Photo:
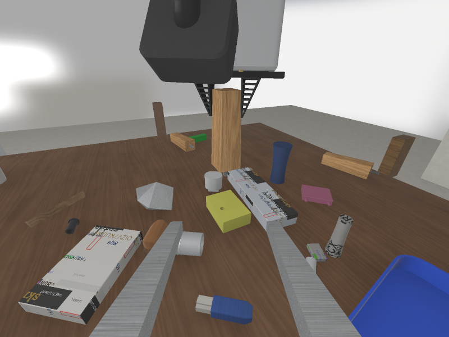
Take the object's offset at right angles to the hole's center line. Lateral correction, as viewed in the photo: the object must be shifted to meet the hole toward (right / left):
Left
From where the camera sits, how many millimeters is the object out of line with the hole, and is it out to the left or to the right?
4 mm, to the right
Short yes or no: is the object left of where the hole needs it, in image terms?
No
